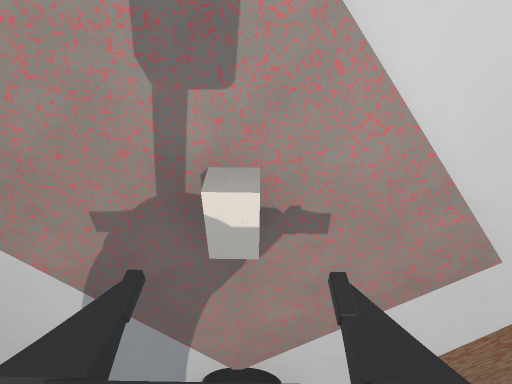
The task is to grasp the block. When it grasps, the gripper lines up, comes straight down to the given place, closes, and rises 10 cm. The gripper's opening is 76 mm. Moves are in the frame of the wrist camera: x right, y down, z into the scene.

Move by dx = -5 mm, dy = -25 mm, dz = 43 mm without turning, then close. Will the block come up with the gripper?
Yes

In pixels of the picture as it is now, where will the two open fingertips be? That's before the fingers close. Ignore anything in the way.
[164, 209] and [300, 210]

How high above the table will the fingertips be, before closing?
12 mm
